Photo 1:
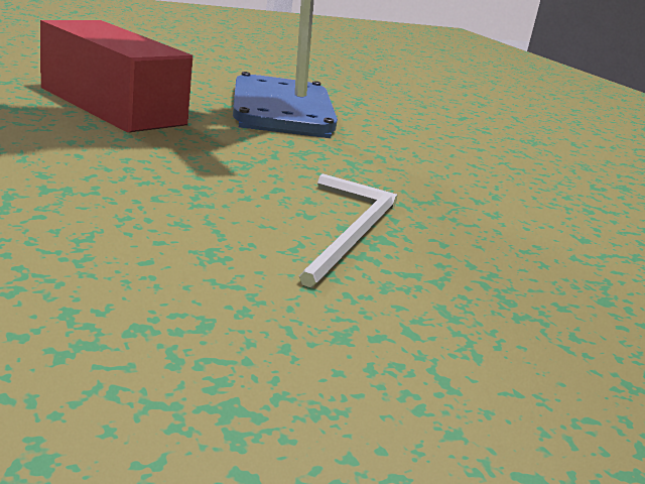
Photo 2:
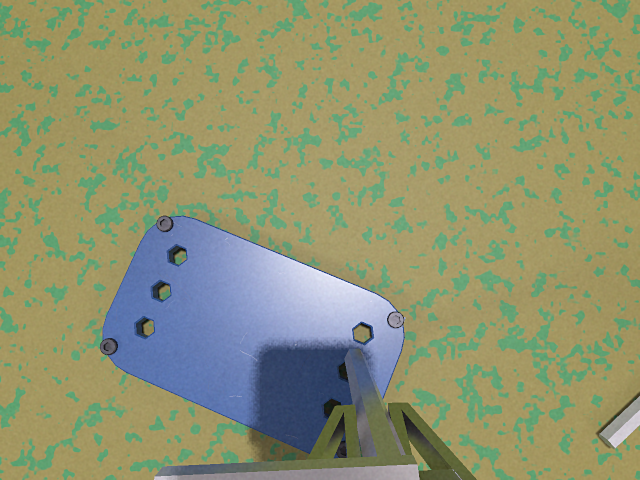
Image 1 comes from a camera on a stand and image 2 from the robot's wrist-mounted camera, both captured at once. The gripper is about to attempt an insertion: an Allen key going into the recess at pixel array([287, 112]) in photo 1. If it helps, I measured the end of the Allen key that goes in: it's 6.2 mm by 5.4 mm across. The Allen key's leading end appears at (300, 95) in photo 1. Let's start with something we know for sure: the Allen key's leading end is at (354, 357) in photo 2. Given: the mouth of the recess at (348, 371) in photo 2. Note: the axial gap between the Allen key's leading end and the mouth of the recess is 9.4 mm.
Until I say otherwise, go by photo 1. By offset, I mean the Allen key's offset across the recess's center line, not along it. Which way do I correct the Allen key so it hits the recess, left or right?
left
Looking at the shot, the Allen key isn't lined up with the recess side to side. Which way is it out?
Right
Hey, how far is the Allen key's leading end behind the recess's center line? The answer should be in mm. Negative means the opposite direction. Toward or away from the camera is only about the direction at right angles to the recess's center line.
0.7
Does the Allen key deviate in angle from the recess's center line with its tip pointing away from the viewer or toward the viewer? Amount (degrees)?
away, 3°
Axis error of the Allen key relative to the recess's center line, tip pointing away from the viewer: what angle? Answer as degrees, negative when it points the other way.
3
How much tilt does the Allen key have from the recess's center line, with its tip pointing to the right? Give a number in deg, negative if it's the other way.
4
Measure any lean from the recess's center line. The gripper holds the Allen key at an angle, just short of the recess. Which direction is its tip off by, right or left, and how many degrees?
Right, 4 degrees
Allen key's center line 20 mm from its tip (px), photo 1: (303, 56)
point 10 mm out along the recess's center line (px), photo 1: (290, 93)
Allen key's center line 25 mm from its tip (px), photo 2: (360, 376)
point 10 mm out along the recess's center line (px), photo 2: (349, 375)
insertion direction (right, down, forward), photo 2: [0.03, 0.13, 0.99]
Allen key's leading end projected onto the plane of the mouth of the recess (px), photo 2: (353, 354)
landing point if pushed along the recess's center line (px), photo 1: (298, 113)
